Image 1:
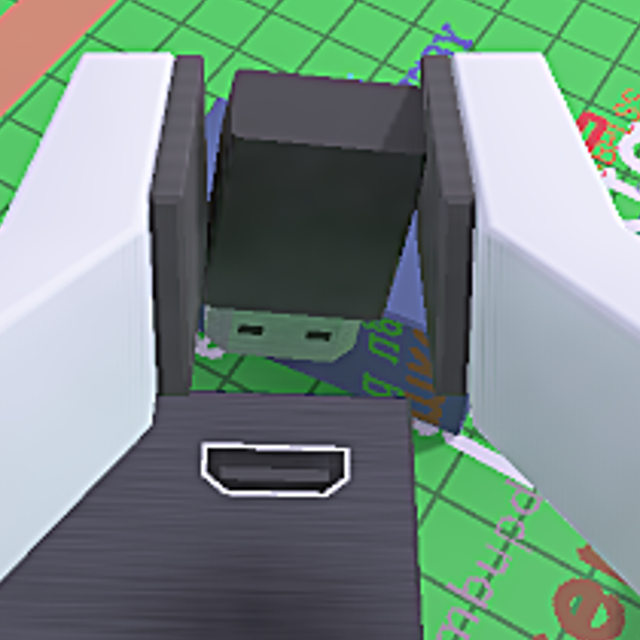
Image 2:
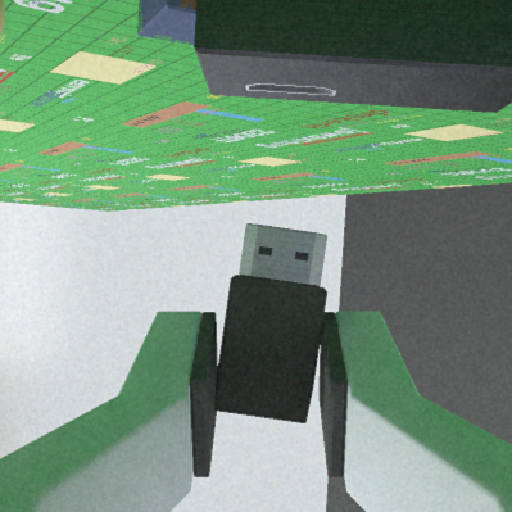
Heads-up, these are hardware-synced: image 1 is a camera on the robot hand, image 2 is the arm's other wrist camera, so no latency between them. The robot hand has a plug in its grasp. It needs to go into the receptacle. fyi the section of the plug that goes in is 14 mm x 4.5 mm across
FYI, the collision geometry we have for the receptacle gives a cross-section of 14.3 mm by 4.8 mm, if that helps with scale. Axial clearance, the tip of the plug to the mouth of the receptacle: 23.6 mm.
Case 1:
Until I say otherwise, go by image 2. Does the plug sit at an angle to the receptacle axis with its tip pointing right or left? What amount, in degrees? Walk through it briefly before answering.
Tip at (286, 228)
30 mm back along its center line: (261, 402)
If it were straight, that would be at (276, 403)
The difference has a component of 14.3 px left
At about 5.83 px/mm, that's 14.3 / 5.83 = 2.5 mm
Its rear end leans asin(2.5 / 30) = 5° that way, so its tip points right
So: Right, 5°
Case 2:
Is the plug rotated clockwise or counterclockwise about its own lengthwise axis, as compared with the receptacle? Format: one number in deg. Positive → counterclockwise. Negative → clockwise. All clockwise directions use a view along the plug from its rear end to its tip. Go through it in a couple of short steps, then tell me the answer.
Across its tip, its midline runs from (246, 223) to (327, 234)
Matched to the receptacle, that would run from (246, 223) to (327, 234)
So it's rolled about 0°
So: 0
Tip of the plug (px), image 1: (278, 338)
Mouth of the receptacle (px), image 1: (275, 470)
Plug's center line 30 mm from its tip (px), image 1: (326, 126)
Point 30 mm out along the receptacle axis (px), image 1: (290, 298)
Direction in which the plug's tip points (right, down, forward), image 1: [-0.14, 0.71, 0.69]
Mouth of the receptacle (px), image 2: (291, 88)
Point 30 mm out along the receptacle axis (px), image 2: (280, 266)
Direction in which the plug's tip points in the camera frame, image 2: [0.14, -0.99, -0.03]
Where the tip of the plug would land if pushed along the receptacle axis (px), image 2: (295, 89)
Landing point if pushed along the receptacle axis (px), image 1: (268, 470)
